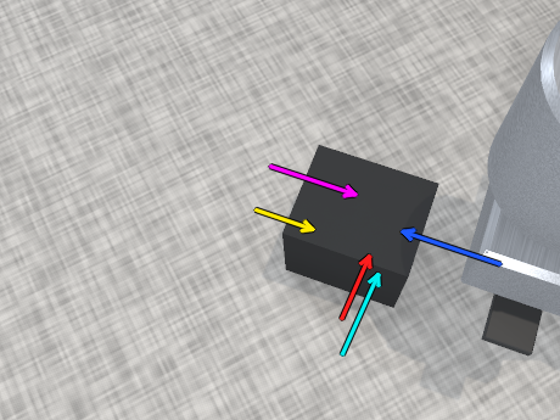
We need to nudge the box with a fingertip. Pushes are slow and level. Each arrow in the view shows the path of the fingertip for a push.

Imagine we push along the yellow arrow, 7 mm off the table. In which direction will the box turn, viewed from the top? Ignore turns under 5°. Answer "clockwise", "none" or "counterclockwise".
none
